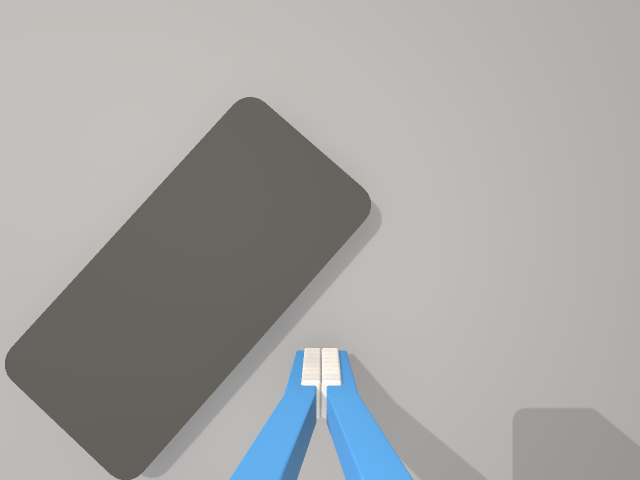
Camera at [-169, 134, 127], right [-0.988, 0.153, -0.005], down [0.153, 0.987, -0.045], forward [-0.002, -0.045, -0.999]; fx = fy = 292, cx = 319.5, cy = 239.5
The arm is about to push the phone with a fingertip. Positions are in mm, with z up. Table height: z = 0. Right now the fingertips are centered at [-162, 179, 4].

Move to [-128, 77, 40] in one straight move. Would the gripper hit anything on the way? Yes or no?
No

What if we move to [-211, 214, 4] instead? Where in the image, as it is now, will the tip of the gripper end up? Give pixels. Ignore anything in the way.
[452, 429]

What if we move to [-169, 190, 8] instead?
[343, 391]
